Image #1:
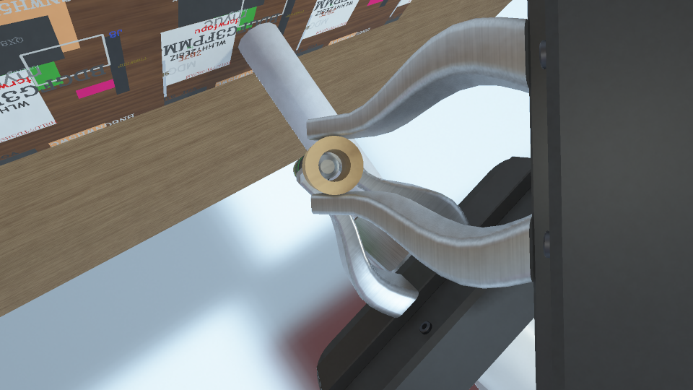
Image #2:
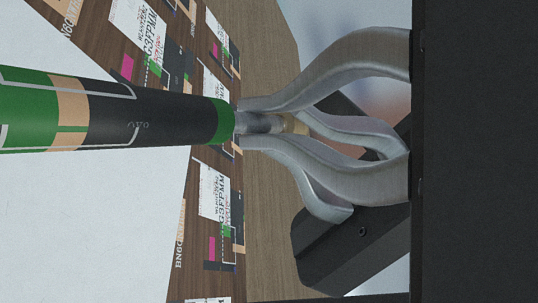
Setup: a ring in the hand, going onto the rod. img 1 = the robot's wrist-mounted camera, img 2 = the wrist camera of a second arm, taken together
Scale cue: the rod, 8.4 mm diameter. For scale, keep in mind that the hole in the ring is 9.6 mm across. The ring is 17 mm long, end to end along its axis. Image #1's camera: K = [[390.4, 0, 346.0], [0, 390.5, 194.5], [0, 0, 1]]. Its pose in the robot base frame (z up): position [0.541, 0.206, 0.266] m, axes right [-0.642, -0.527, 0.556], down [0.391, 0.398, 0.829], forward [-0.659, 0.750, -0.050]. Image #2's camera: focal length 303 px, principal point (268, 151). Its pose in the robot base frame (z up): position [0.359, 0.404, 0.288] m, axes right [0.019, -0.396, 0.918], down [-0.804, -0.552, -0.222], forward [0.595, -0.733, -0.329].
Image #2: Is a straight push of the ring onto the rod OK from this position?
Yes. It's lined up and straight, so push it straight on.
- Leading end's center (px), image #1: (328, 166)
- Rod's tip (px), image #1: (327, 166)
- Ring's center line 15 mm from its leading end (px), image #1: (333, 165)
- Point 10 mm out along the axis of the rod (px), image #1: (331, 166)
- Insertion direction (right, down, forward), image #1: [-0.16, -0.05, 0.98]
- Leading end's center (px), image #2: (278, 124)
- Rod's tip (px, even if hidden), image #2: (277, 124)
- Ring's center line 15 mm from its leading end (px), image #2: (292, 125)
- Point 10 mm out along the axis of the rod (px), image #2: (287, 125)
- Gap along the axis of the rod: 0.4 mm
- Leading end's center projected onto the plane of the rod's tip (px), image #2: (277, 124)
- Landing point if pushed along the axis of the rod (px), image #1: (327, 166)
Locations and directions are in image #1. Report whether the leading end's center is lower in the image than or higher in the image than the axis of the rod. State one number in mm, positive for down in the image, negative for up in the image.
0.0
